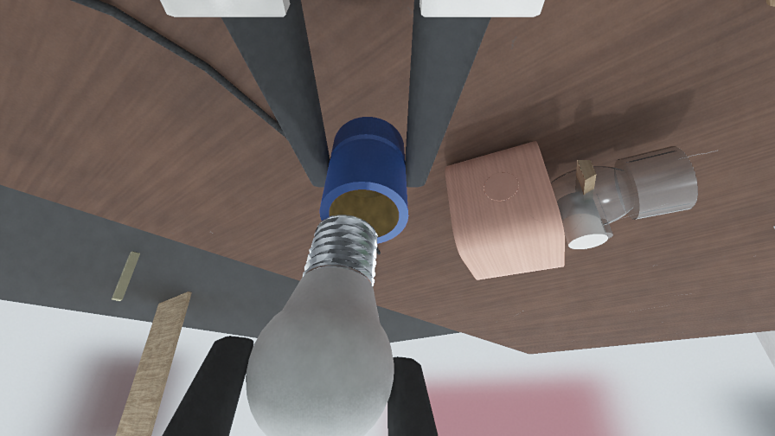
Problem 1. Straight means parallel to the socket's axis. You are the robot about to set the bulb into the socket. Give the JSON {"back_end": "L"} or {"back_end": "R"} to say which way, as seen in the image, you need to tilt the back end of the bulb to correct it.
{"back_end": "R"}

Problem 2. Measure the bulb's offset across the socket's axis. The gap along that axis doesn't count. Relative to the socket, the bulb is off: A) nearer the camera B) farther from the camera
B

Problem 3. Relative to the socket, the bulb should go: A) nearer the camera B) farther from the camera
A

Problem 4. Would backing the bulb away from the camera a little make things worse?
Yes

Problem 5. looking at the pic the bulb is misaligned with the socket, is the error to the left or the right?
to the left
